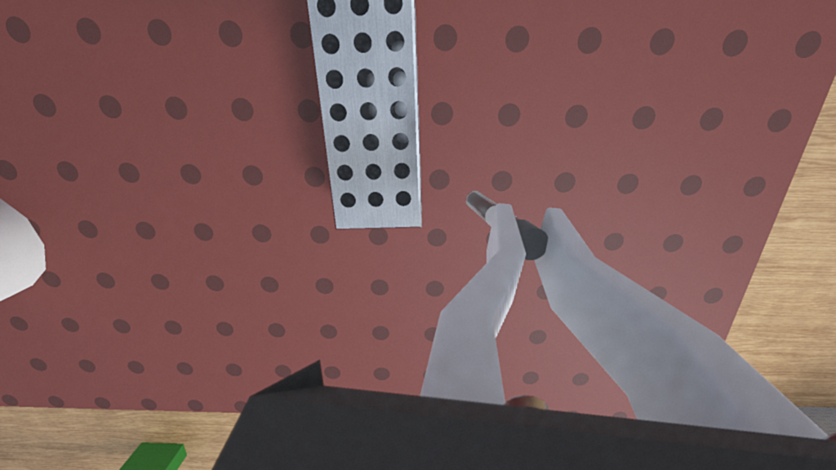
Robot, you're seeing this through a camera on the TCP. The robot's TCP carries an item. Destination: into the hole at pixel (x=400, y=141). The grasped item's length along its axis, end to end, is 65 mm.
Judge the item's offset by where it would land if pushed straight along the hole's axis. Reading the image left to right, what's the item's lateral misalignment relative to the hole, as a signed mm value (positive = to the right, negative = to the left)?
+35.7 mm
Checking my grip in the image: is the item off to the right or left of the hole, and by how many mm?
Right, 35.7 mm
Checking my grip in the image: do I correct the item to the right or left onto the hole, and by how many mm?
Left, 35.7 mm
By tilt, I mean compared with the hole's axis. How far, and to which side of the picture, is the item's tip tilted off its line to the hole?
7.3° to the left
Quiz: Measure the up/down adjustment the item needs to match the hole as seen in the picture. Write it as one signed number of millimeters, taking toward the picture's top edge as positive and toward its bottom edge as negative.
+23.3 mm
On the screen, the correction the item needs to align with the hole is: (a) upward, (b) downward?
(a) upward
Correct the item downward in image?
No
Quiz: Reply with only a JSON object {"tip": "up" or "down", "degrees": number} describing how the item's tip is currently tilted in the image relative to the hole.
{"tip": "down", "degrees": 4.0}
